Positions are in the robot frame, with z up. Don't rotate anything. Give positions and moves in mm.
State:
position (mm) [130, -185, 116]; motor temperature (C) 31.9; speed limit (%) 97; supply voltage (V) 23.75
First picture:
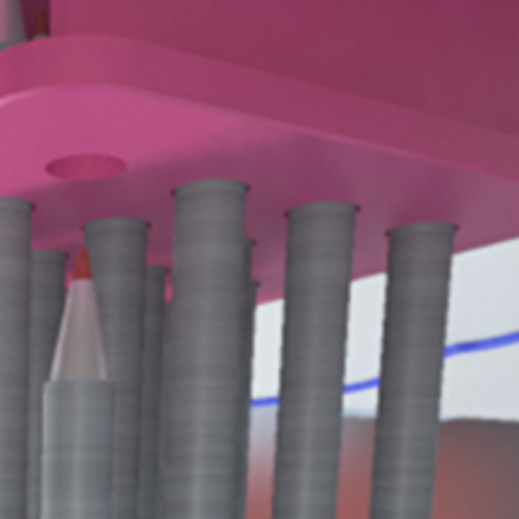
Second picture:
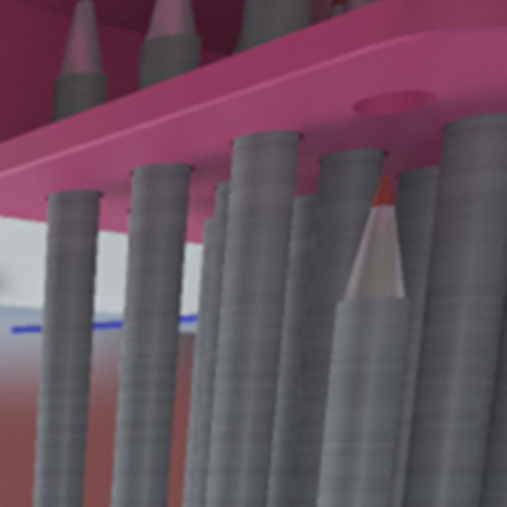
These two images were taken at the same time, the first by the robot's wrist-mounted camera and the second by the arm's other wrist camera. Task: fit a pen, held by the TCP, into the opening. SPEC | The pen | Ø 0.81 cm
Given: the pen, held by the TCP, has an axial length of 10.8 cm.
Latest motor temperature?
31.9 C
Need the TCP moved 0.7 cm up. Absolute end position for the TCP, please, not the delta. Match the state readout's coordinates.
[130, -185, 123]
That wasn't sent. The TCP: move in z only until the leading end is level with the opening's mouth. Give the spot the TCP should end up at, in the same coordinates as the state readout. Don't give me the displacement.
[130, -185, 108]
